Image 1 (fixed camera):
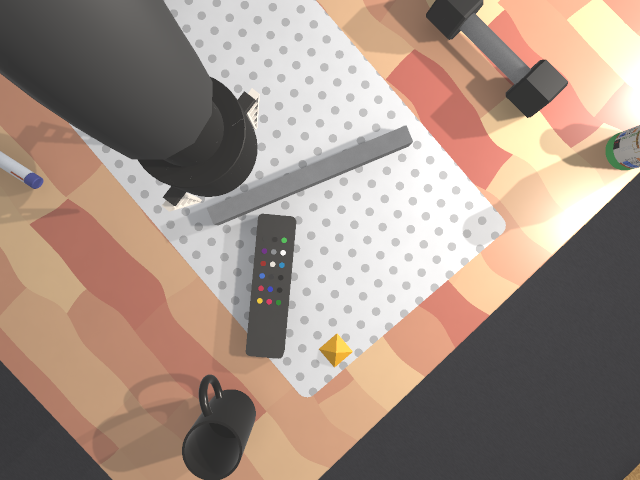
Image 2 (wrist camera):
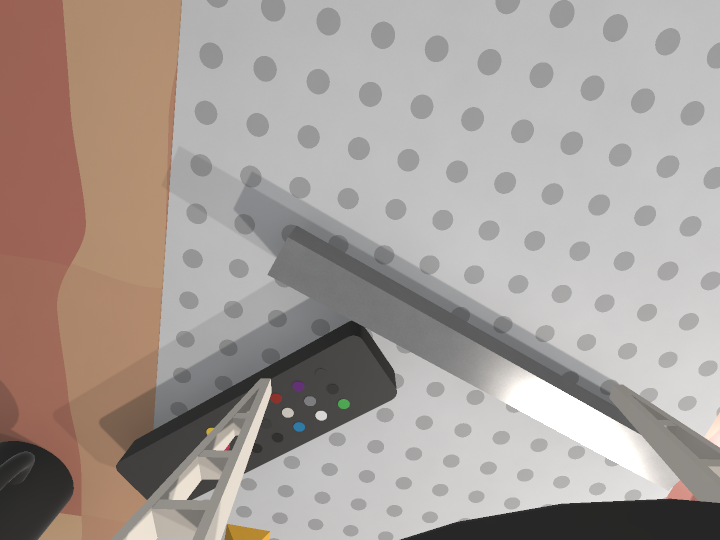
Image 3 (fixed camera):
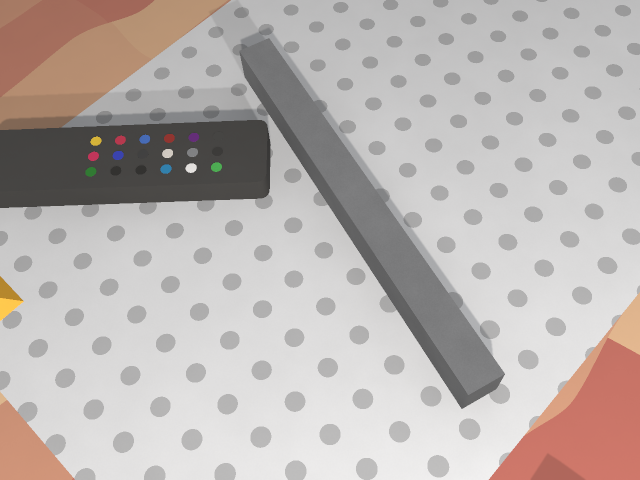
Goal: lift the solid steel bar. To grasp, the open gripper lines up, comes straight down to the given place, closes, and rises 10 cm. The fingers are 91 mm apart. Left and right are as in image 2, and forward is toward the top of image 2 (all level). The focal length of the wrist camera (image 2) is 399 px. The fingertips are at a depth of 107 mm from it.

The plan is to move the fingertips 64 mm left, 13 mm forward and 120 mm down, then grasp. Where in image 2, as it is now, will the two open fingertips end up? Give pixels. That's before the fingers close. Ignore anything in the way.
[200, 233] and [367, 235]

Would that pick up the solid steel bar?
No.
